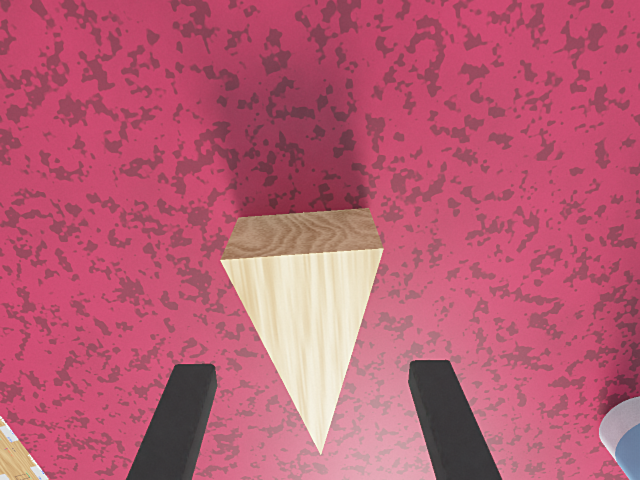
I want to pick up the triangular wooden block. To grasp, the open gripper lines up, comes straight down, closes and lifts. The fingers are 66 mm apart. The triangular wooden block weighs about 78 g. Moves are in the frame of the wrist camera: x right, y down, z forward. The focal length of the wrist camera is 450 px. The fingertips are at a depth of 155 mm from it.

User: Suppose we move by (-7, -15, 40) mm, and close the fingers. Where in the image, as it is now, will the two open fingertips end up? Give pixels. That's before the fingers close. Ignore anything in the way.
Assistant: (222, 312) and (375, 310)

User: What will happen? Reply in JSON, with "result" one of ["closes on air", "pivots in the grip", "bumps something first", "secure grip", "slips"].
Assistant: {"result": "secure grip"}
